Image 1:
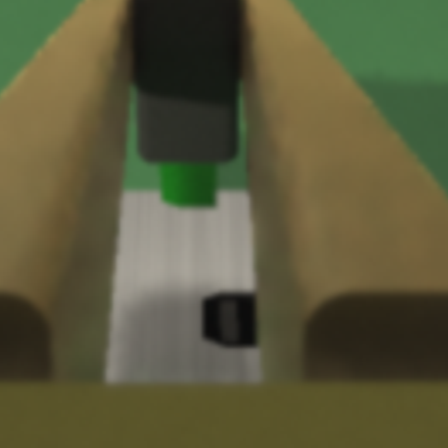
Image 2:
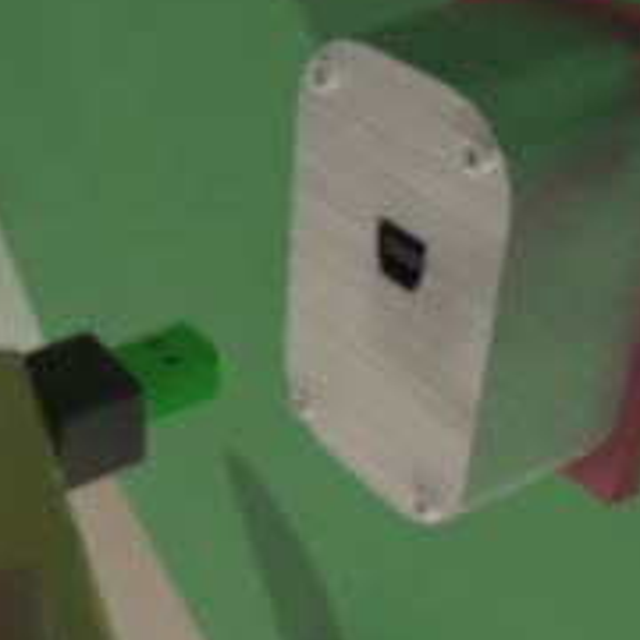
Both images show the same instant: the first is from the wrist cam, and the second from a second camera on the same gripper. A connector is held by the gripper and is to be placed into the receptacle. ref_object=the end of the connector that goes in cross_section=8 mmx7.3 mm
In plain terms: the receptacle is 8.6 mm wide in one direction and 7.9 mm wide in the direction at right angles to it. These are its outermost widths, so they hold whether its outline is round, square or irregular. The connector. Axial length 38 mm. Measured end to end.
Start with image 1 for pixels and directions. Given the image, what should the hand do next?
Shift the connector 5.7 mm right and 1.8 mm toward the camera. Then push it straight in.
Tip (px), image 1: (189, 184)
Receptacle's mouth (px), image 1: (229, 318)
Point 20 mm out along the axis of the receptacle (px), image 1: (231, 230)
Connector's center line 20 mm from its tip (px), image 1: (187, 76)
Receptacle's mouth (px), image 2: (399, 256)
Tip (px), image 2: (204, 360)
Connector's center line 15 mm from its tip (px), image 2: (94, 403)
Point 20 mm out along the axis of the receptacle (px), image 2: (263, 310)
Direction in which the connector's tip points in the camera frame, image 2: [0.90, -0.35, 0.27]
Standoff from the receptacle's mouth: 27.0 mm
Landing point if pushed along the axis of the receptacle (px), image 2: (384, 287)
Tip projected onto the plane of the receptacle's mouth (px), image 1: (189, 305)
